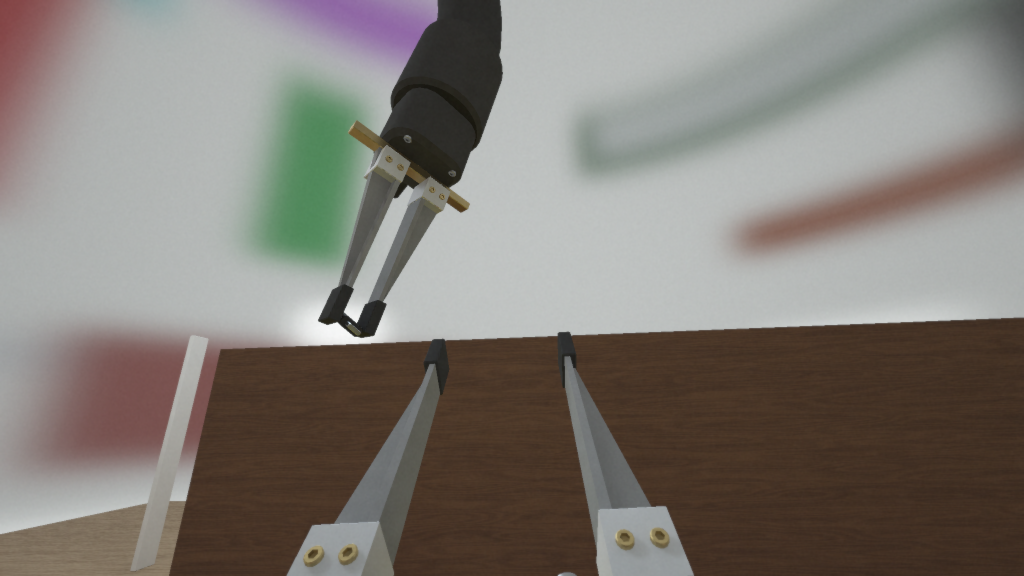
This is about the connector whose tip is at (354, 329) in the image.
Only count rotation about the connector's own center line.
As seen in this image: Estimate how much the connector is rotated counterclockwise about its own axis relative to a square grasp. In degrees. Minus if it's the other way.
-17.3

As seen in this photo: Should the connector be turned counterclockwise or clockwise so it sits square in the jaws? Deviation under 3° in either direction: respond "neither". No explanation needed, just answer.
counterclockwise

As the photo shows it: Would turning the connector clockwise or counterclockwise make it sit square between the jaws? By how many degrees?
counterclockwise, 17.3°

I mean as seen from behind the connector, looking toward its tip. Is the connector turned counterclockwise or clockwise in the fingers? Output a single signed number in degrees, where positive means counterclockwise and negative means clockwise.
17.3
